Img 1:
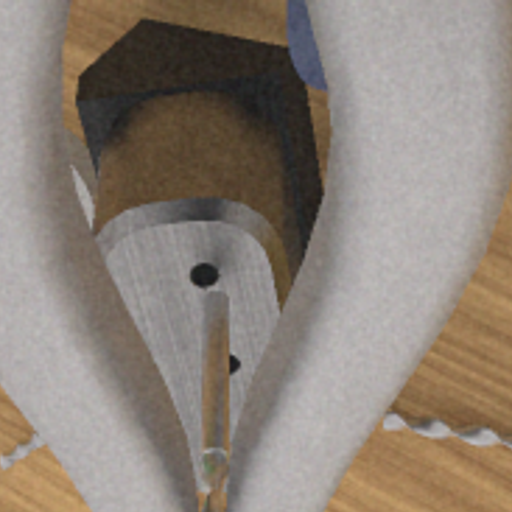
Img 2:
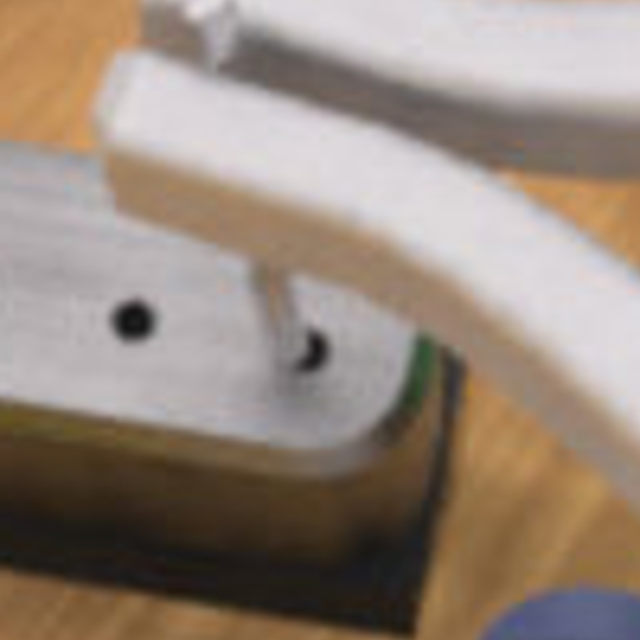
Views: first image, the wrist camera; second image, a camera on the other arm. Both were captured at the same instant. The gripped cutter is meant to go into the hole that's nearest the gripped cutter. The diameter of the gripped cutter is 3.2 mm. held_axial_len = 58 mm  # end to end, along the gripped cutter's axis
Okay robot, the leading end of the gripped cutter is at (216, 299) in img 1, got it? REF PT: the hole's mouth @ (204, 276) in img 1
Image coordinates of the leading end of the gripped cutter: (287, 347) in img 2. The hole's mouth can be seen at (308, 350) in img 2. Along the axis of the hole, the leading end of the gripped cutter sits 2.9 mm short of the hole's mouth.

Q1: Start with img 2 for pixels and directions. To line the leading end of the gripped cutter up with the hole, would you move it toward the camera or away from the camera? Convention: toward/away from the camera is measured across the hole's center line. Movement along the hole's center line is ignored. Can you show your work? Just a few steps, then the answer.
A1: Img 2: leading end at (287, 347), hole at (308, 350)
Img 1: leading end at (216, 299), hole at (204, 276)
Let g be the gap along the axis, d the offset away from img 2's camera, and s the offset to the right in img 2
s ≈ -1.6 mm
In img 2 it looks 0.3 mm out along the axis: 0.36 g + 0.93 d + 0.01 s = 0.3
In img 1 it looks 2.6 mm out along the axis: 0.6 g + 0.39 d - 0.69 s = 2.6
Solving: g = 3.0 mm, d = -0.8 mm
Final answer: Away
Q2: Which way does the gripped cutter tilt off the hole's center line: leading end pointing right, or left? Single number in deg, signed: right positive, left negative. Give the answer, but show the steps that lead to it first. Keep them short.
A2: Leading end at (287, 347)
50 mm back along its center line: (221, 57)
If it were straight, that would be at (253, 55)
The difference has a component of 31.8 px left
At about 16.21 px/mm, that's 31.8 / 16.21 = 2.0 mm
Its tail end leans asin(2.0 / 50) = 2° that way, so its leading end points right
Final answer: 2
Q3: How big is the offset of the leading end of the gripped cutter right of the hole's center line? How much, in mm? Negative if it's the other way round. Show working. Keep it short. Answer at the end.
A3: Leading end at (287, 347), hole at (308, 350)
Gap along the axis ≈ 2.9 mm
Pushed straight in, it lands at (288, 361)
Its miss has a component of 20.5 px left
Scale that way ≈ 13.2 px/mm
Offset = 20.5 / 13.2 = 1.6 mm
Final answer: -1.6
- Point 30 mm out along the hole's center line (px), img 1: (197, 453)
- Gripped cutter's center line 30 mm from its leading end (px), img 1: (215, 488)
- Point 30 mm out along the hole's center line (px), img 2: (292, 191)
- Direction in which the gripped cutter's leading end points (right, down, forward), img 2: [0.08, 0.28, 0.96]
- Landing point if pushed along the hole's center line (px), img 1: (216, 283)
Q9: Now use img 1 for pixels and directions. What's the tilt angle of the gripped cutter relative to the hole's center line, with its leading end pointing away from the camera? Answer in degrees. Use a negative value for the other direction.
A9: -2
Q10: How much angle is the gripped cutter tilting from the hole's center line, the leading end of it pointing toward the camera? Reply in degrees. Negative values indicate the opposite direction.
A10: 2
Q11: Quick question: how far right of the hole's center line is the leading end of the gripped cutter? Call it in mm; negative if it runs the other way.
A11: 1.4
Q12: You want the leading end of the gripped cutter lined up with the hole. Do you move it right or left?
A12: Left
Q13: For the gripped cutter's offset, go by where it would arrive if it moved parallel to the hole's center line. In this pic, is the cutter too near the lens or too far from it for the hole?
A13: Too far
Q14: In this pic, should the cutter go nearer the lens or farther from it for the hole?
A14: Nearer
